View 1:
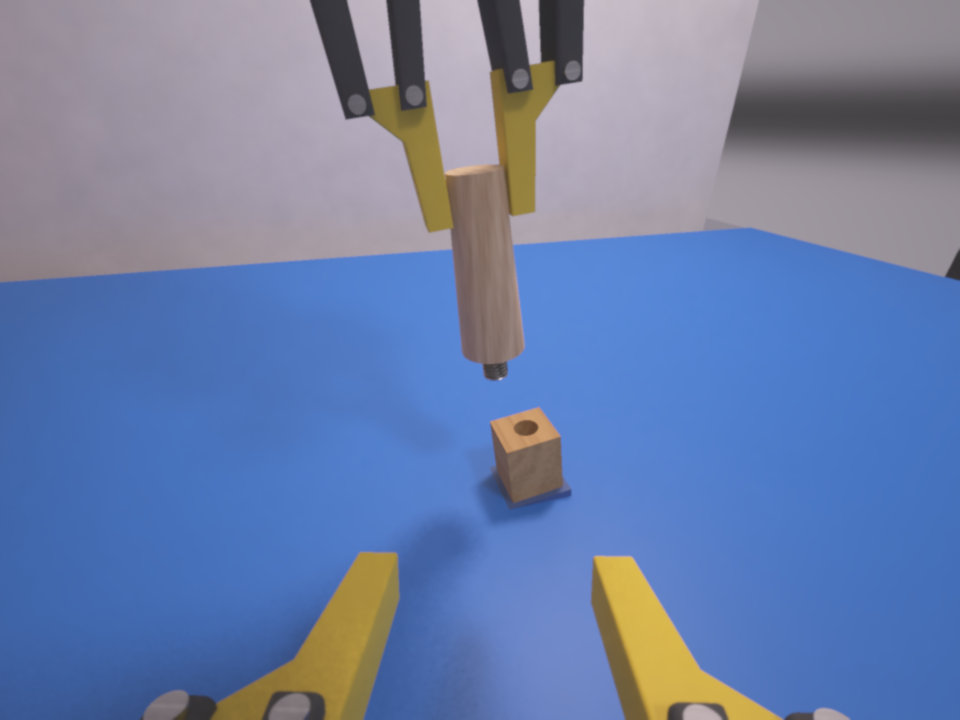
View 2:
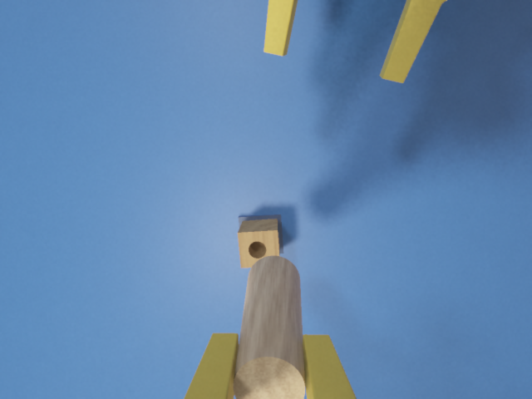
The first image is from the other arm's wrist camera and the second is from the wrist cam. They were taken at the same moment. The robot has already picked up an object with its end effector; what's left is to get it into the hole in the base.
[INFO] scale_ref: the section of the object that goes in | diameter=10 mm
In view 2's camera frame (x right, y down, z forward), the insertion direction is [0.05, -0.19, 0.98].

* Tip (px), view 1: [495, 374]
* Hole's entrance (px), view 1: [526, 427]
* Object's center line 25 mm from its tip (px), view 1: [489, 316]
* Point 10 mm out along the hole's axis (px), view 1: [524, 409]
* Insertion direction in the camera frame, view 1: [0.12, 0.85, 0.51]
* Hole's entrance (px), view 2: [257, 249]
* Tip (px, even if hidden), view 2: [274, 269]
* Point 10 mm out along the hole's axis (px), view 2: [256, 255]
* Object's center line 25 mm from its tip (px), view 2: [273, 294]
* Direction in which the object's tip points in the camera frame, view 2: [0.06, -0.19, 0.98]
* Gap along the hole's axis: 29.9 mm
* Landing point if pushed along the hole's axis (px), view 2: [274, 249]
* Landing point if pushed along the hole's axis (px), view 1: [503, 433]
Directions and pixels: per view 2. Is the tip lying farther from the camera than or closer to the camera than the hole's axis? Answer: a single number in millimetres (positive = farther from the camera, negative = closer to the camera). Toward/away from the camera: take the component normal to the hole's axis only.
-1.2
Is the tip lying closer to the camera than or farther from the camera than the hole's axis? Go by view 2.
Closer
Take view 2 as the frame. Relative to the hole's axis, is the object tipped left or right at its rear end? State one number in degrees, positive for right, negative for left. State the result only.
-1
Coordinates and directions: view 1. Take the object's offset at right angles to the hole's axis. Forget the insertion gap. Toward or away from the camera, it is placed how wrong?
Too much toward the camera
